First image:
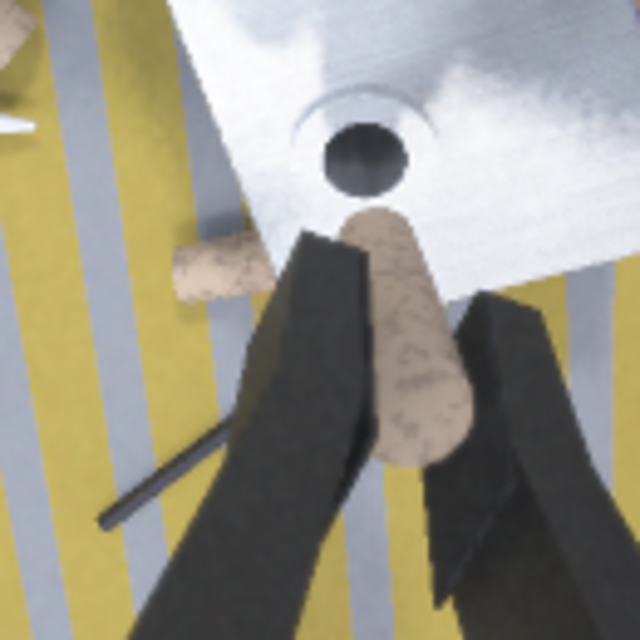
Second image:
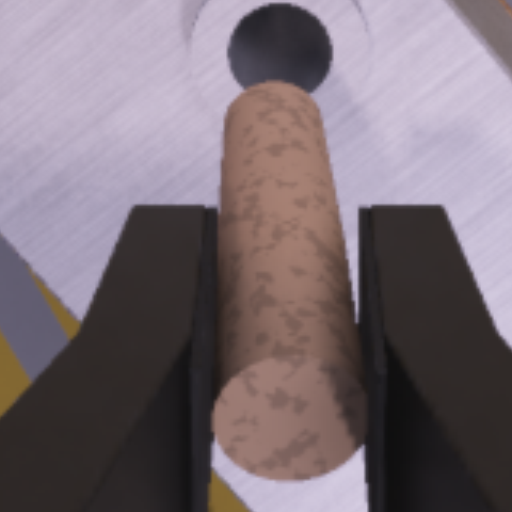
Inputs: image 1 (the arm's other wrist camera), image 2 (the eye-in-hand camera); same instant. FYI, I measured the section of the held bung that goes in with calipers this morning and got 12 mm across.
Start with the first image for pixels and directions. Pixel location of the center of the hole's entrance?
(364, 161)

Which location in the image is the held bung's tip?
(376, 244)

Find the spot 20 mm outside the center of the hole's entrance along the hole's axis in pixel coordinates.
(369, 238)

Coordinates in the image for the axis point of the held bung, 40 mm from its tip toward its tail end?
(404, 389)

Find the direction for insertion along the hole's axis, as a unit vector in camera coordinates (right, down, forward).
[0.01, -0.45, 0.89]

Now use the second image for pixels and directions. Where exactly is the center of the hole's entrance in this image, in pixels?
(280, 53)

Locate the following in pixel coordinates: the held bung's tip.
(273, 124)

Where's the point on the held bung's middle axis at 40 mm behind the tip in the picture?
(289, 384)

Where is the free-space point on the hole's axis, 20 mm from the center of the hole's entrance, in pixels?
(279, 113)

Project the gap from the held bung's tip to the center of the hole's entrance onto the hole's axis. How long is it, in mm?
22.0 mm

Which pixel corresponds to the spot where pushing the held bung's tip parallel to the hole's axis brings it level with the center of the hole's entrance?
(274, 57)

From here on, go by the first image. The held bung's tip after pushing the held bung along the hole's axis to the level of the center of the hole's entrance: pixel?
(370, 159)

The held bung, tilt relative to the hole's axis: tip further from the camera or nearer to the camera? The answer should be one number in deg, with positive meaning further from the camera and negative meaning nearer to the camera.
11

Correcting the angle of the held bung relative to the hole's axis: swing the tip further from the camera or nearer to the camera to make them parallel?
nearer

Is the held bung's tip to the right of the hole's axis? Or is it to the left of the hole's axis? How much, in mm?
right, 0.8 mm

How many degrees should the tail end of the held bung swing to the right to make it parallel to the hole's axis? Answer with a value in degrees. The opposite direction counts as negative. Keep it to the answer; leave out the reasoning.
-3

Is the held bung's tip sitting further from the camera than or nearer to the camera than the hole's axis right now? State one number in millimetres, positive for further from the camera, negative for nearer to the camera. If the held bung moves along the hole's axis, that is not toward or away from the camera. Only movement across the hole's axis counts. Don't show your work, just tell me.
-0.2
